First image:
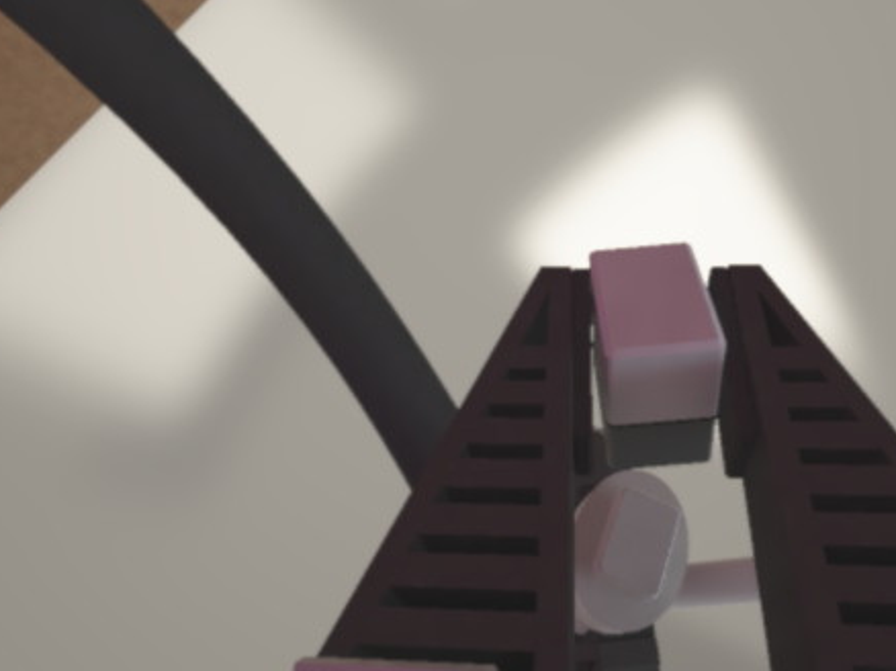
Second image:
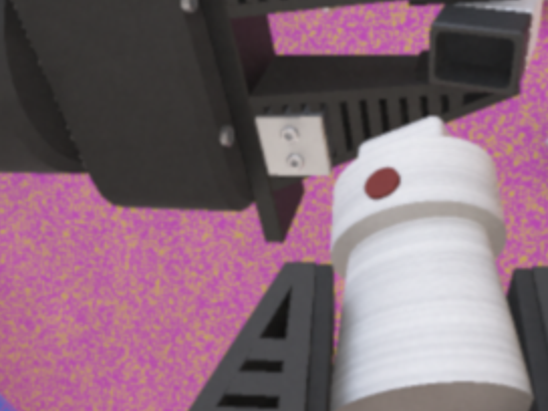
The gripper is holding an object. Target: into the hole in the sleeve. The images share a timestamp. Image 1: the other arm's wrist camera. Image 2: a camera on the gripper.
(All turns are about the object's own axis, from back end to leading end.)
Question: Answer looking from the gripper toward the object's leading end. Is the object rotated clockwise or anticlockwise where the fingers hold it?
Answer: anticlockwise
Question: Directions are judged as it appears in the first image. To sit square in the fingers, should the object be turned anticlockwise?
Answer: yes
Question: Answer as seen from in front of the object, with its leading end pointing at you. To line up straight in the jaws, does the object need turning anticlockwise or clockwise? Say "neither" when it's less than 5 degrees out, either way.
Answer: anticlockwise
